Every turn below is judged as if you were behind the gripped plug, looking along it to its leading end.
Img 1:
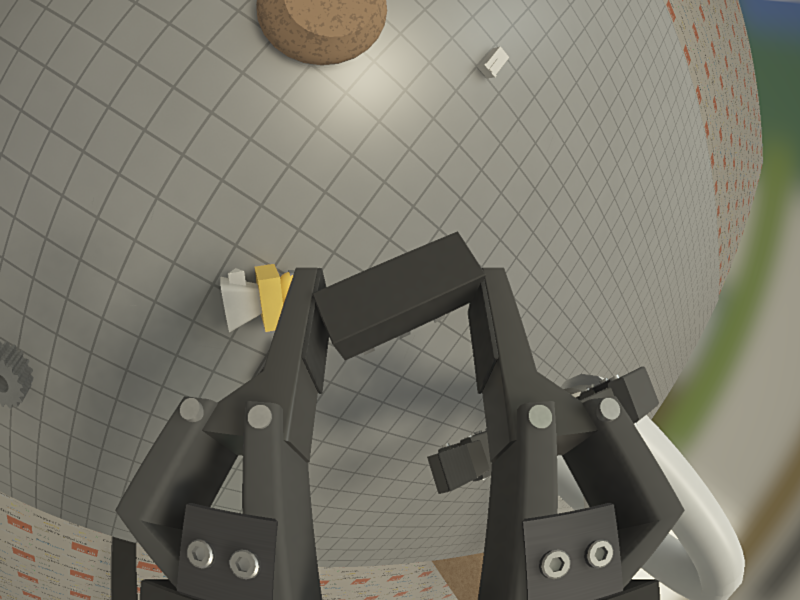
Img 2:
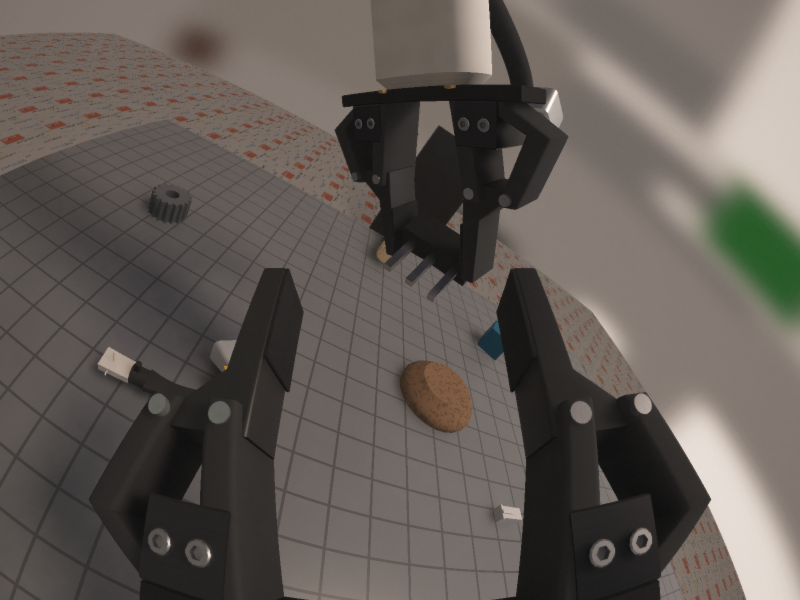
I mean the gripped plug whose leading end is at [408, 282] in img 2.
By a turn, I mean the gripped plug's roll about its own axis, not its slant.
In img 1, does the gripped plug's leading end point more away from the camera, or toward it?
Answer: away
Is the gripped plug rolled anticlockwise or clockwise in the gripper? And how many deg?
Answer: anticlockwise, 25°
